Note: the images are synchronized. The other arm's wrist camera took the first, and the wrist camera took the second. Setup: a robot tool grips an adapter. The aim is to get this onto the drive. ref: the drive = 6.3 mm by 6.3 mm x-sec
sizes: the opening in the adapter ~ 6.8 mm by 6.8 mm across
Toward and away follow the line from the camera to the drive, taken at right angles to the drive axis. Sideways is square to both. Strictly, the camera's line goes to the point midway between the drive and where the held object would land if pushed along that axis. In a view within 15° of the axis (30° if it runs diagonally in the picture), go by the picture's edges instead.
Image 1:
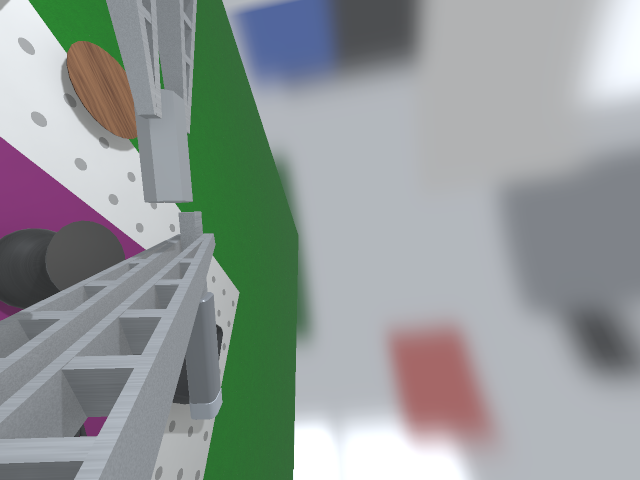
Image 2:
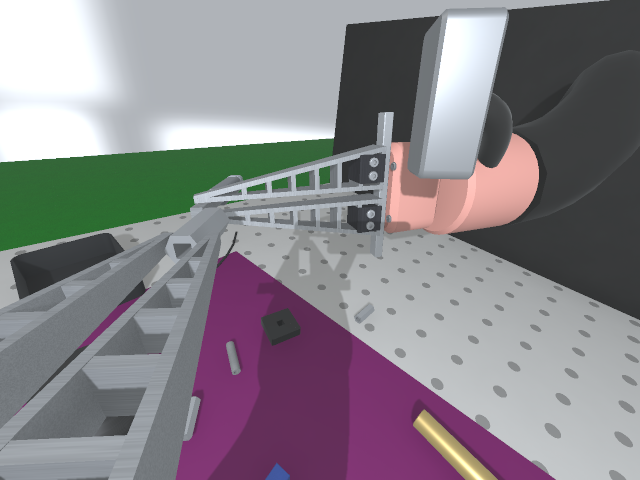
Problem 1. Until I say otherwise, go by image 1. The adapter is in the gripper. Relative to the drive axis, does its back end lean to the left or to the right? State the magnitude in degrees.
0 degrees
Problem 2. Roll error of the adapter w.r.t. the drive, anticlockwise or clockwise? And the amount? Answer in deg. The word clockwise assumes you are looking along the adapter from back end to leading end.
clockwise, 1 degree
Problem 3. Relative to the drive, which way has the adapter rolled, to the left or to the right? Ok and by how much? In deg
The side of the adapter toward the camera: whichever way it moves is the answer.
left, 1 degree
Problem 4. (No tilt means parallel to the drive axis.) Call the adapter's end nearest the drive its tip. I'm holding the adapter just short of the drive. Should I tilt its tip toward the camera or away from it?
Away from the camera.
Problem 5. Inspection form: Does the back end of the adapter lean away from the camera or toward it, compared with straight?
The back end leans 3° away from the camera.
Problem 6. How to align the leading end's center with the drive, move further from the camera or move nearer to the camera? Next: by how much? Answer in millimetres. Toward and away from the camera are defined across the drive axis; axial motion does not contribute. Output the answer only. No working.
further, 8.0 mm
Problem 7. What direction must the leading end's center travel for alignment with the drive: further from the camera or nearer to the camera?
further
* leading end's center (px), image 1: [169, 202]
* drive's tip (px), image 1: [190, 212]
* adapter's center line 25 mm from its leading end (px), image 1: [162, 128]
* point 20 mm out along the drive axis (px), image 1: [185, 159]
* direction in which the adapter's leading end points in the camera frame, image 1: [0.03, 0.99, 0.12]
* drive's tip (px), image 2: [197, 213]
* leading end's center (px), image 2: [215, 219]
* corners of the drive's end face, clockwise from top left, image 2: [189, 208], [202, 207], [204, 219], [192, 219]
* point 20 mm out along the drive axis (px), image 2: [180, 227]
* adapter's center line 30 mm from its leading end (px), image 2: [189, 245]
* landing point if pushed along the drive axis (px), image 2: [217, 217]
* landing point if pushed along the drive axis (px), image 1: [170, 213]
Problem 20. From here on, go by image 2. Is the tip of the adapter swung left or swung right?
It's swung right.
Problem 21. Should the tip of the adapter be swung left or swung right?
It should be swung left.
